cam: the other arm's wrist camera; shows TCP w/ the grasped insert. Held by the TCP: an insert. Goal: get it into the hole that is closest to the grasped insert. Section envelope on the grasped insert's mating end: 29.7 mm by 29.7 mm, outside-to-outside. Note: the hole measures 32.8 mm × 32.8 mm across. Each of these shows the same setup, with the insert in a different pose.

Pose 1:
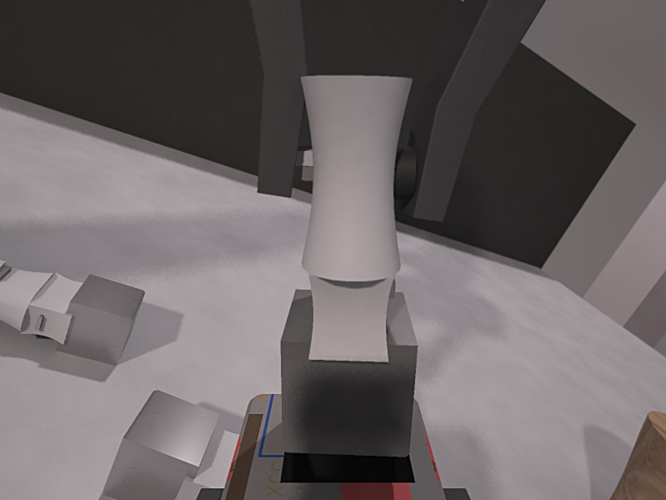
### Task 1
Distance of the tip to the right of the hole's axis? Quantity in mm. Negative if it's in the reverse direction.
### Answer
0.0
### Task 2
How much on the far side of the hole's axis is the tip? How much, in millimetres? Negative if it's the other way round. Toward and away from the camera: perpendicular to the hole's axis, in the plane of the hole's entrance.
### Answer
-2.9
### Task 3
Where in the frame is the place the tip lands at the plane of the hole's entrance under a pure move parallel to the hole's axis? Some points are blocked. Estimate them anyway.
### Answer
(345, 444)

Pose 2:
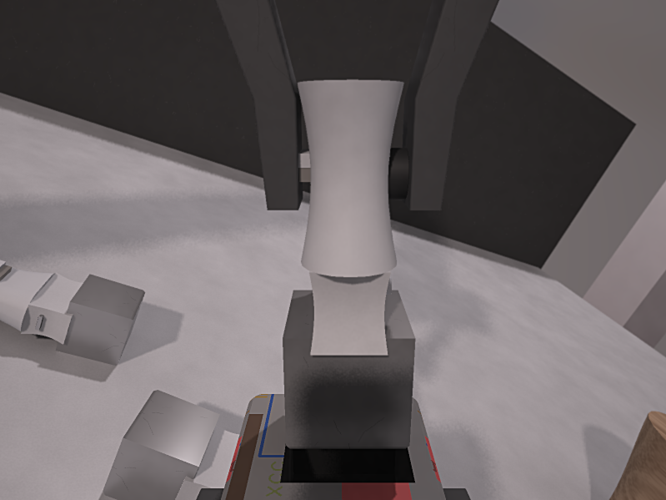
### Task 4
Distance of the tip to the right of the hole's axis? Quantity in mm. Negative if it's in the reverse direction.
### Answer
0.0
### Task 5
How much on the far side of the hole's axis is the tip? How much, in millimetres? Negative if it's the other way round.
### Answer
0.0
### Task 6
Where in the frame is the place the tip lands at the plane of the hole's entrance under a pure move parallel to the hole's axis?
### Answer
(346, 437)
